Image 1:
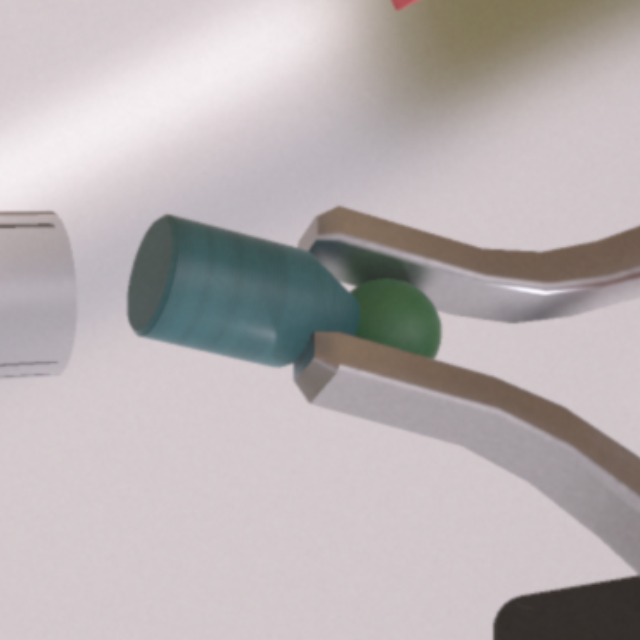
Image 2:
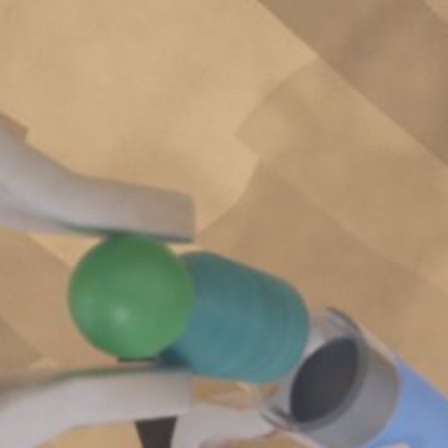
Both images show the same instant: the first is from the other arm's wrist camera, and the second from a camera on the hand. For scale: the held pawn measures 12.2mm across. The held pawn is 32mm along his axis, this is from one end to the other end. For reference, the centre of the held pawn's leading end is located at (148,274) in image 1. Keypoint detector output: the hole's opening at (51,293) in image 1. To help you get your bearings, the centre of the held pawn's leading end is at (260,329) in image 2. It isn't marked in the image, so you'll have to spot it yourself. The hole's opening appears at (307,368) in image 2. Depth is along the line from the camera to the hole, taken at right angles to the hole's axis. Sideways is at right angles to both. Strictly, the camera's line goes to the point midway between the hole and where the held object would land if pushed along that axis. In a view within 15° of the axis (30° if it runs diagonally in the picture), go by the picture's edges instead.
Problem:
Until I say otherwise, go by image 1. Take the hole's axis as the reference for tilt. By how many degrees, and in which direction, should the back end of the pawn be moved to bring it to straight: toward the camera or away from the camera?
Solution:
3°, away from the camera

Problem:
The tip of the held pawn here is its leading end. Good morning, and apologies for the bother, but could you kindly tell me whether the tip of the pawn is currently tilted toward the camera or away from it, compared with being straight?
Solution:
Away

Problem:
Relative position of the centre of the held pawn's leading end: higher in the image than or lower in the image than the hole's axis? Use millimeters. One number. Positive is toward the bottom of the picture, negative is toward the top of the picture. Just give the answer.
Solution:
-1.5

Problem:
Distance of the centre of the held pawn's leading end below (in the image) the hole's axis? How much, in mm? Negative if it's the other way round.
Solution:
-1.5

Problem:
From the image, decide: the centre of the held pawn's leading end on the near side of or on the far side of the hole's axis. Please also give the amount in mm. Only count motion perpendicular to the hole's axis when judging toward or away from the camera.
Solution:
0.1 mm to the near side

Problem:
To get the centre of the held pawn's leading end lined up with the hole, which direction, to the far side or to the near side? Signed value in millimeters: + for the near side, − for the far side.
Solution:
-0.1

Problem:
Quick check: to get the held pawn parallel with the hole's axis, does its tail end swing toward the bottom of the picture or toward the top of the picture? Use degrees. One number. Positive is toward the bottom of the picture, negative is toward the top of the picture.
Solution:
-15
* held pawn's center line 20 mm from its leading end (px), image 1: (331,318)
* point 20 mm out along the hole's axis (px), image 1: (243,286)
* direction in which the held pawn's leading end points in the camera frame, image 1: [-0.94, -0.22, -0.24]
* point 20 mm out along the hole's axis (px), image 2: (216,305)
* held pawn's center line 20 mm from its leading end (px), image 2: (167,305)
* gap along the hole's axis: 9.9 mm
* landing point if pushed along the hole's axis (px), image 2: (302,358)
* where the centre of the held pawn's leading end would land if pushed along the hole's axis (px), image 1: (50,277)
